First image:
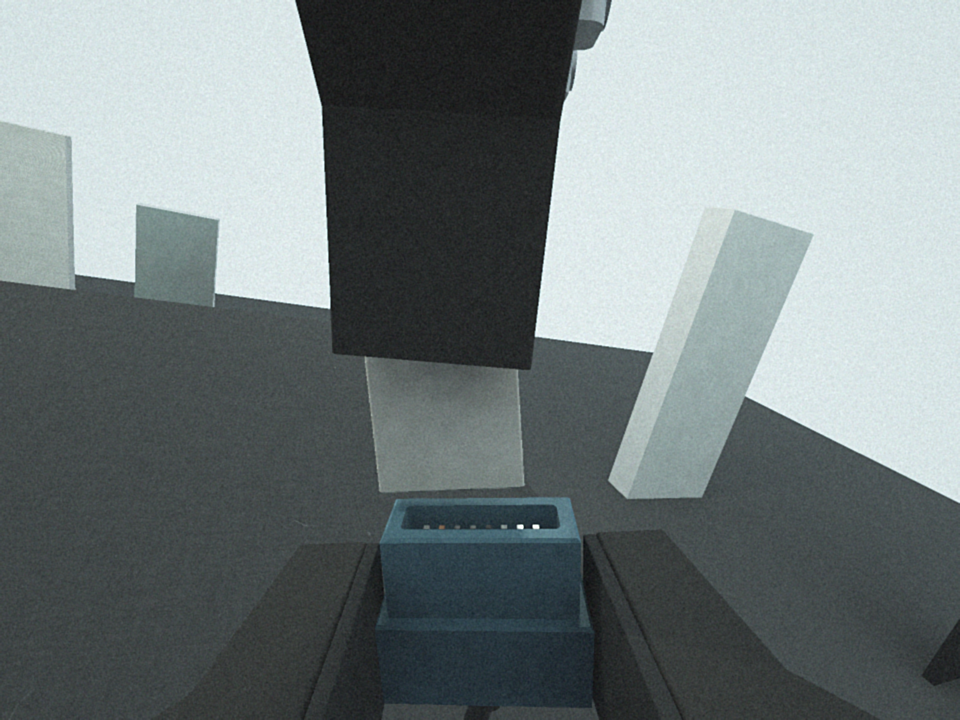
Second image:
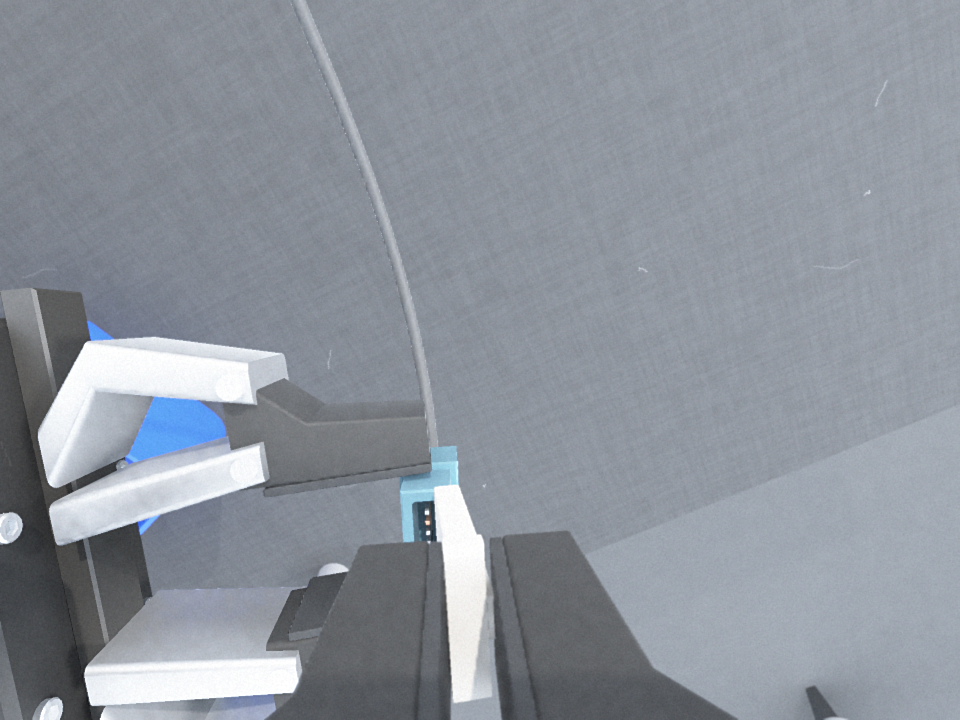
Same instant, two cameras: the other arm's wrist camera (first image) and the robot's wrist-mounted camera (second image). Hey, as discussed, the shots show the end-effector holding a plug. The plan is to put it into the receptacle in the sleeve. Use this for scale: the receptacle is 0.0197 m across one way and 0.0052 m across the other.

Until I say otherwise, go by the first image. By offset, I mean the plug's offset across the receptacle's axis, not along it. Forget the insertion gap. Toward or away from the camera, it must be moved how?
Toward the camera
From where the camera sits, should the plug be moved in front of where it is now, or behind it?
in front
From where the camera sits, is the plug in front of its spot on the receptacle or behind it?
behind
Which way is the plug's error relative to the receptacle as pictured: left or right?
Left
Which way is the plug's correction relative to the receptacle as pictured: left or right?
Right
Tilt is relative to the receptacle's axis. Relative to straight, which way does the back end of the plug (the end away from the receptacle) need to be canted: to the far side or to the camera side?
Camera side
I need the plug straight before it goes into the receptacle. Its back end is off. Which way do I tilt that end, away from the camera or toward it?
Toward the camera.
